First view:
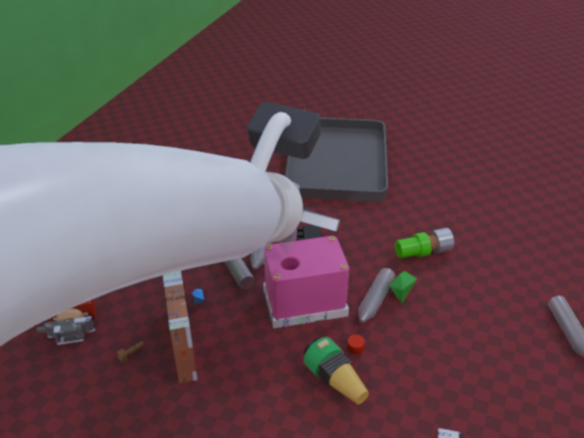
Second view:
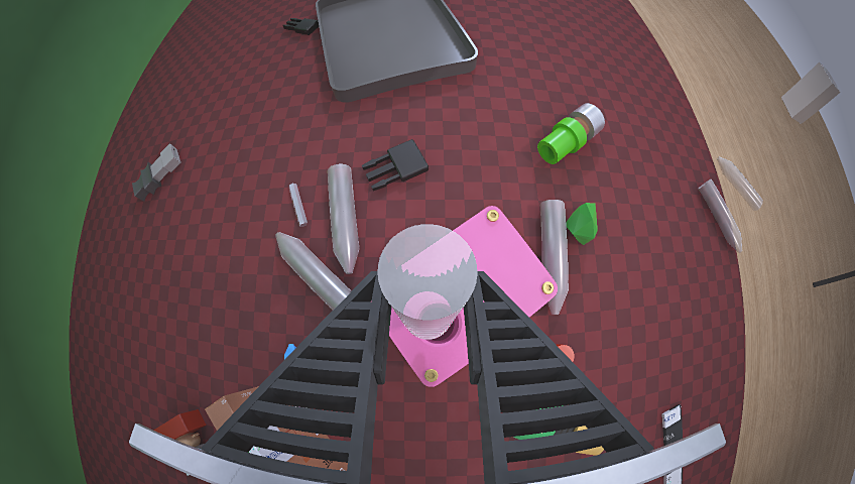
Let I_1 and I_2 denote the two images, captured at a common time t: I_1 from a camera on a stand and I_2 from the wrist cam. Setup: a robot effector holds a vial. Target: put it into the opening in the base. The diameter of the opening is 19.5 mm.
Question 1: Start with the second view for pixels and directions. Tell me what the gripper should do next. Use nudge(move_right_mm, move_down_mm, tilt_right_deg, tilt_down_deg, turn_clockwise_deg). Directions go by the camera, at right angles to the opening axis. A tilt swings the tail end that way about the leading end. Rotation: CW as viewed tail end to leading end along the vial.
nudge(4.8, 1.2, -1, 5, 0)
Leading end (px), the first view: (285, 252)
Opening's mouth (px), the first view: (289, 262)
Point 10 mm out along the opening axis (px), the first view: (289, 255)
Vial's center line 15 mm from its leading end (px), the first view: (286, 241)
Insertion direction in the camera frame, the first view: [0.00, 0.78, 0.63]
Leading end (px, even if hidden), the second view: (427, 320)
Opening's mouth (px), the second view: (438, 323)
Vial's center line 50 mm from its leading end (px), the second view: (427, 299)
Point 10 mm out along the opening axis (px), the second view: (438, 323)
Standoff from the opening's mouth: 11.2 mm
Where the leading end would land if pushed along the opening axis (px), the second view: (427, 320)
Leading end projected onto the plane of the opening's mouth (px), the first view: (286, 260)
